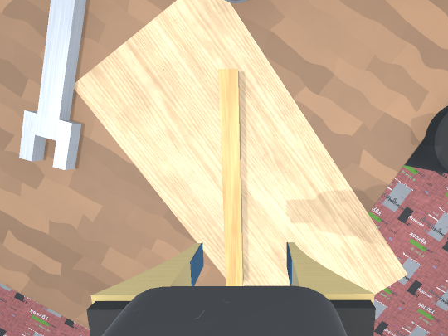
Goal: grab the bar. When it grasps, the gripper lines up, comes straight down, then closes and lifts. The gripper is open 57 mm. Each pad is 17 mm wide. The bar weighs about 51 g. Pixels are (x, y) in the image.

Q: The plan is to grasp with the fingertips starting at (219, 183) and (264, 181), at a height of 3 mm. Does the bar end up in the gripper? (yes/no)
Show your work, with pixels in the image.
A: Way in: clear.
The fingers overlap it by 12 mm from their tips.
Width at the pads: 21 mm
Once gripped, the pads press on it head-on.
Weight: about 51 g
Center of mass: (232, 184), 1 mm horizontally from the middle of where it's gripped
The pads can hold that.
Answer: yes
